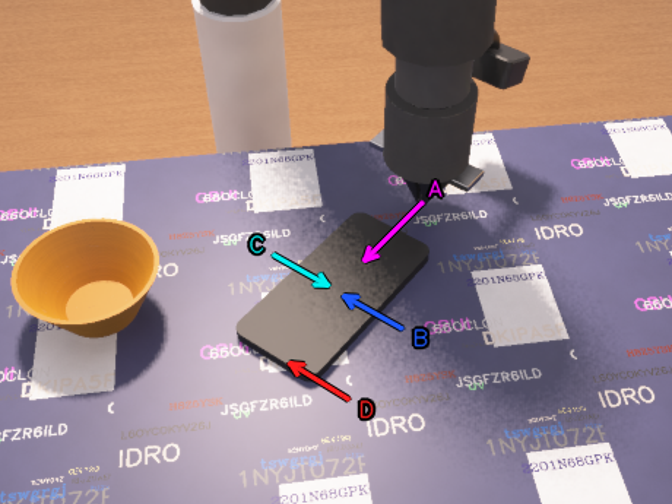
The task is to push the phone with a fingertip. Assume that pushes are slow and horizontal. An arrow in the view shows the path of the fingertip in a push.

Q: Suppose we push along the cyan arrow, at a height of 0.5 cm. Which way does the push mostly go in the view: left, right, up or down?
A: right

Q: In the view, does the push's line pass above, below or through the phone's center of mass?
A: Through it

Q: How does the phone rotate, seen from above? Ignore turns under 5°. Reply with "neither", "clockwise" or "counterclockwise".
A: neither
